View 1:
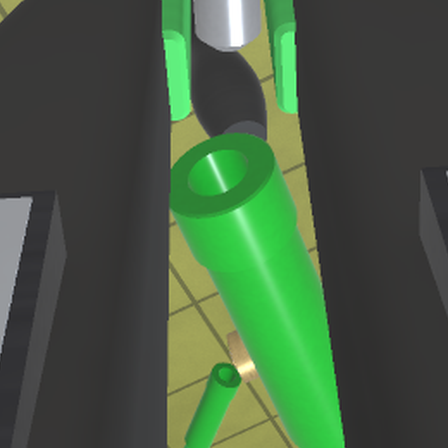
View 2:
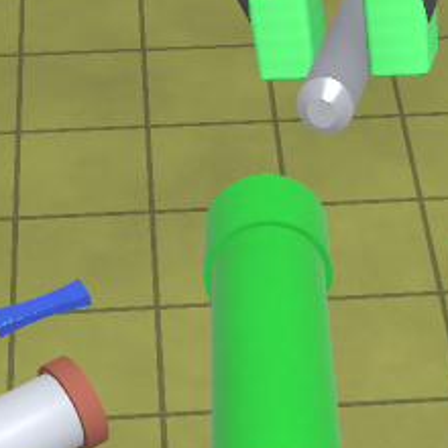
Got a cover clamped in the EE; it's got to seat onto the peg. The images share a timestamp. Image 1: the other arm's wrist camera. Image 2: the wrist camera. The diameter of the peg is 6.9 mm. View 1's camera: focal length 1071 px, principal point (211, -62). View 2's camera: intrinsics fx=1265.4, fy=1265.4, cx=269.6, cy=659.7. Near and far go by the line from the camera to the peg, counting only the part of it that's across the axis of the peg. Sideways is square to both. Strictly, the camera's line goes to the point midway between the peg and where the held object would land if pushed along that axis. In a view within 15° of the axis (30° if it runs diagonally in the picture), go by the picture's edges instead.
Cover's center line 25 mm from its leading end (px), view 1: (283, 314)
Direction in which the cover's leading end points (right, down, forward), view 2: [-0.03, -0.78, 0.62]
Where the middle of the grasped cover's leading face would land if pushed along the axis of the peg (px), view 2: (306, 137)
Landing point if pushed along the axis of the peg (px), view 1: (207, 29)
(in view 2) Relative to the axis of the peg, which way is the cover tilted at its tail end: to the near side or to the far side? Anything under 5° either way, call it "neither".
Near side
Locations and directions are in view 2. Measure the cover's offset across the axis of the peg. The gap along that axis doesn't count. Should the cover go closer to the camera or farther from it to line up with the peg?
Closer
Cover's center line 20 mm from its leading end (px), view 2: (271, 342)
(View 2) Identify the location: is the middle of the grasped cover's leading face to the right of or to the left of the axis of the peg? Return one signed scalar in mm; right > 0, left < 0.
0
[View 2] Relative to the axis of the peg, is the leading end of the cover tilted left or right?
Left
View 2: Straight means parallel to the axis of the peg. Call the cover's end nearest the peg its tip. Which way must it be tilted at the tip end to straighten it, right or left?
right
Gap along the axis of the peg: 20 mm
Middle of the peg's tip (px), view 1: (229, 42)
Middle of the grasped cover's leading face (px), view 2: (265, 229)
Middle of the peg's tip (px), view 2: (321, 113)
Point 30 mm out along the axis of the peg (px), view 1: (242, 257)
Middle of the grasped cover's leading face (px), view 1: (217, 172)
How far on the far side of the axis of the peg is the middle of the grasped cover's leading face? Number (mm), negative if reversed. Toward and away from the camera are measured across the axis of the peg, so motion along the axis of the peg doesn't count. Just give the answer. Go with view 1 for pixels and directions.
3
